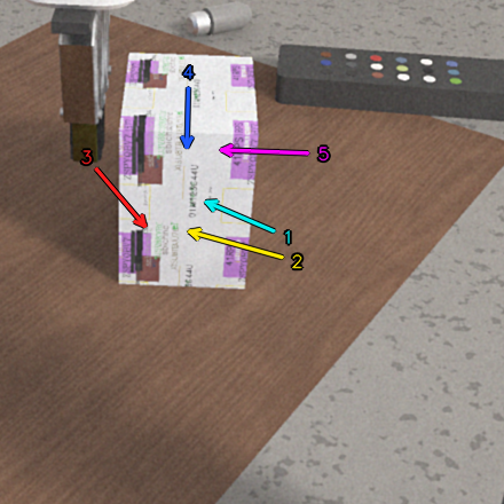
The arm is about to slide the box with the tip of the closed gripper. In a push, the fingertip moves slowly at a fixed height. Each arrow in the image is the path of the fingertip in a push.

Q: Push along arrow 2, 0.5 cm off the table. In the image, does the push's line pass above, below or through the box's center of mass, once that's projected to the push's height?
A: Through it

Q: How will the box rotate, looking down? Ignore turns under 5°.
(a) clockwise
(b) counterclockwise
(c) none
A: c
